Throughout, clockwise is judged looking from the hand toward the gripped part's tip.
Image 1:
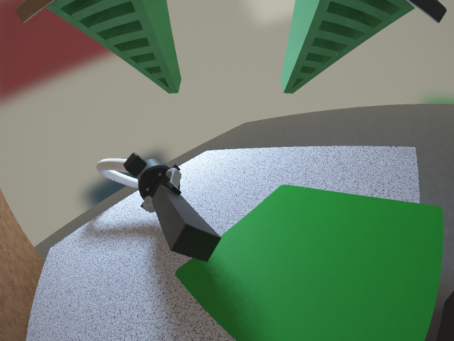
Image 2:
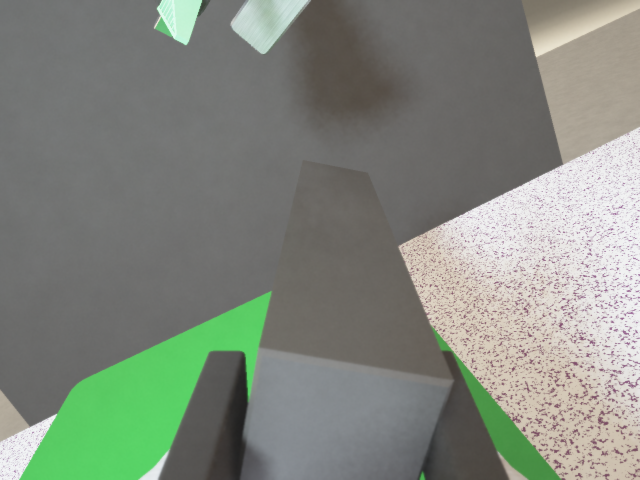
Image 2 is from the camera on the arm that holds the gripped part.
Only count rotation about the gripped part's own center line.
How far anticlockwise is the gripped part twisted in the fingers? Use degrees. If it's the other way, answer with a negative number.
-11
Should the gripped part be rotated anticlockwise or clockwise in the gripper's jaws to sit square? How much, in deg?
11 degrees anticlockwise
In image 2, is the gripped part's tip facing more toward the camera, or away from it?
away
